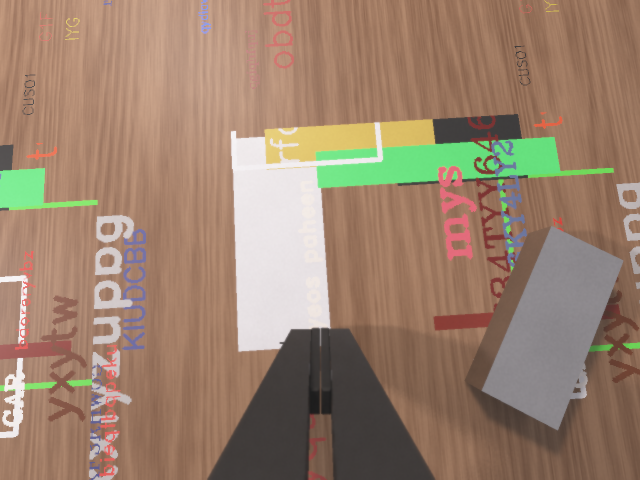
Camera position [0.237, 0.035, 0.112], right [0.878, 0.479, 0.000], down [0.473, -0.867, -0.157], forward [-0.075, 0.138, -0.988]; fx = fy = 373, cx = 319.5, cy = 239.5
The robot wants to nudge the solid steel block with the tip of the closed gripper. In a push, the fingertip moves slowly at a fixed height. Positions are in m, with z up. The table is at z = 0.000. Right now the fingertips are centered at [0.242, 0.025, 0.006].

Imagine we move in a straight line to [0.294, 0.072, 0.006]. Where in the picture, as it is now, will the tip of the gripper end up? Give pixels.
[562, 279]

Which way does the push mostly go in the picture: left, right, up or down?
right

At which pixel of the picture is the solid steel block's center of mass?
[541, 322]

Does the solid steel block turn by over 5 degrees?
Yes.
